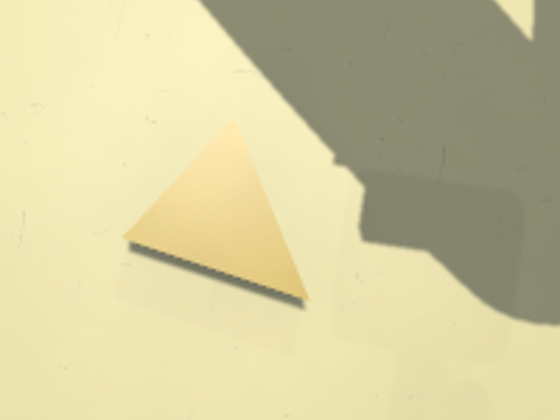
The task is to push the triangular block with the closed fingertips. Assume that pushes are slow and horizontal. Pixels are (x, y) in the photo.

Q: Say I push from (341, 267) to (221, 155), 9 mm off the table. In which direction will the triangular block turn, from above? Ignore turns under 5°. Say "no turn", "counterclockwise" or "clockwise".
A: counterclockwise
